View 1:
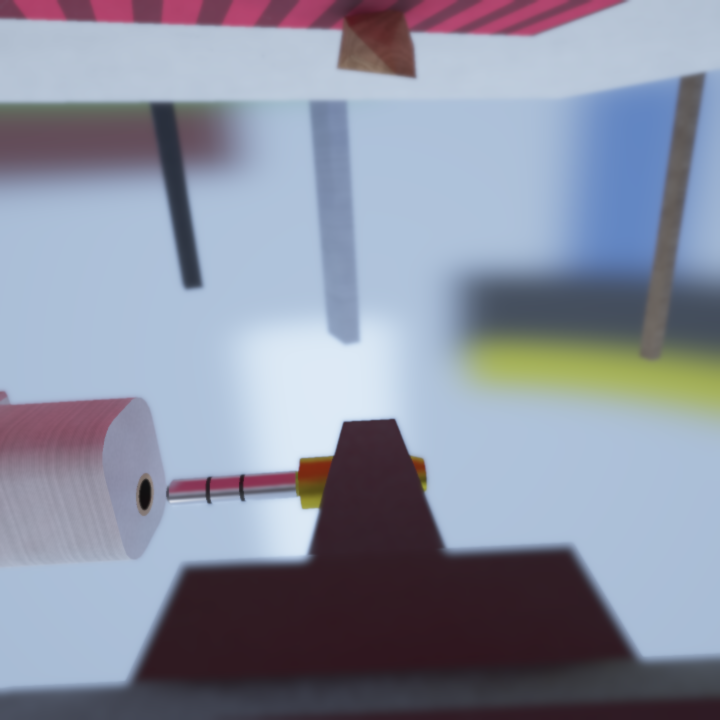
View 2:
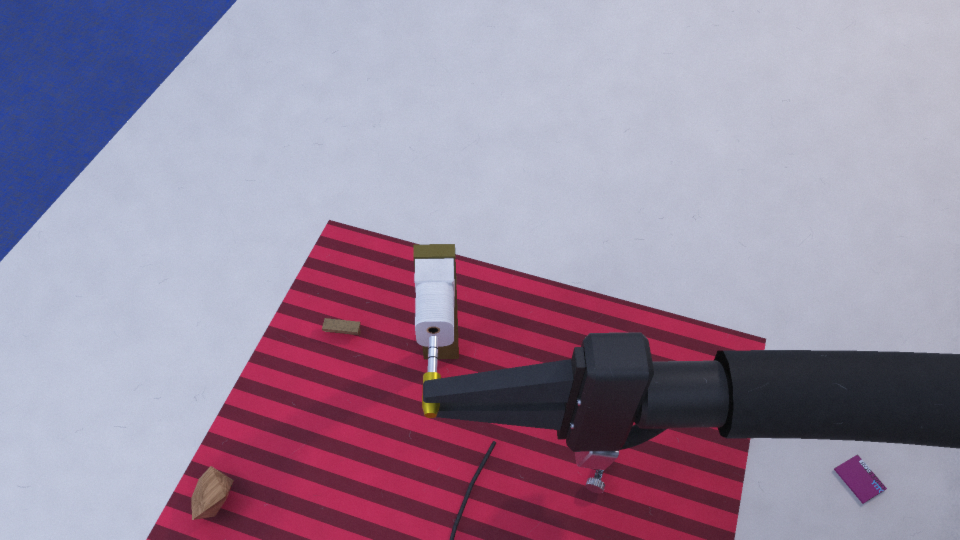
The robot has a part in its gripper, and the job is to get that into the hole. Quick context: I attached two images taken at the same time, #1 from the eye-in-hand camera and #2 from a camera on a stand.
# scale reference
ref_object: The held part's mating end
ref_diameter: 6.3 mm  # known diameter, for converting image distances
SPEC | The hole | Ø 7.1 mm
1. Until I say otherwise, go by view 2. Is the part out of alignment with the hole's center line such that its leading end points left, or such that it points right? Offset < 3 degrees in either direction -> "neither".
neither
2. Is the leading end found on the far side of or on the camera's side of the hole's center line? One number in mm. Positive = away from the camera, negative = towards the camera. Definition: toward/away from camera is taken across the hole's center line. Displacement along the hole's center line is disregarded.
0.1
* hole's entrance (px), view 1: (145, 494)
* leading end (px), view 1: (169, 493)
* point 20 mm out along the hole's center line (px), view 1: (232, 489)
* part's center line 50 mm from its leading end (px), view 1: (387, 477)
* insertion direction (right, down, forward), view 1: [-1.00, 0.06, 0.00]
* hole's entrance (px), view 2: (433, 330)
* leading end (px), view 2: (433, 337)
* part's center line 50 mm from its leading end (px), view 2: (431, 403)
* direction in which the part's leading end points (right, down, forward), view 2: [0.00, -0.81, 0.59]
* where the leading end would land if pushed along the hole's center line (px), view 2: (433, 330)
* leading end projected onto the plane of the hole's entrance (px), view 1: (144, 494)
